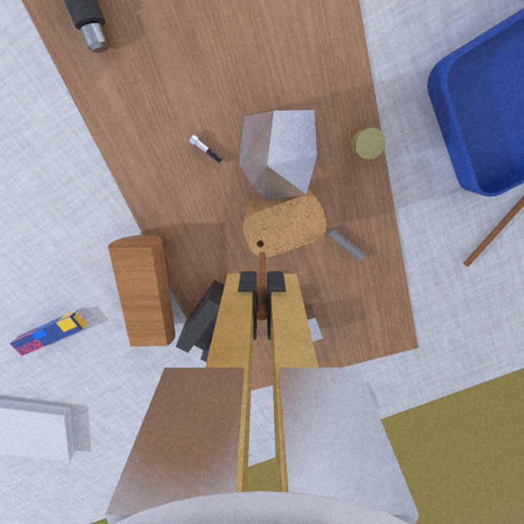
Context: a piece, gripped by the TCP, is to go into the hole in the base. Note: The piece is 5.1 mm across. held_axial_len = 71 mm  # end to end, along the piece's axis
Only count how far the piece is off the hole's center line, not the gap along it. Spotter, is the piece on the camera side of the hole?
No
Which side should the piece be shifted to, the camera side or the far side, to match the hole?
The camera side, 1.8 mm.
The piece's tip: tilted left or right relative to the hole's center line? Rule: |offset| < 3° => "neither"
neither
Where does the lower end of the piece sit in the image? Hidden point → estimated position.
(262, 255)
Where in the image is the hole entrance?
(260, 244)
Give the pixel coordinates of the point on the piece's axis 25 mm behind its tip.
(262, 271)
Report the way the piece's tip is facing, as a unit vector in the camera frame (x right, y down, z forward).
[0.00, -0.40, 0.92]
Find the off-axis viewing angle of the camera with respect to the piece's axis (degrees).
22
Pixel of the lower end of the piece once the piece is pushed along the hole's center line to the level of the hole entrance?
(262, 246)
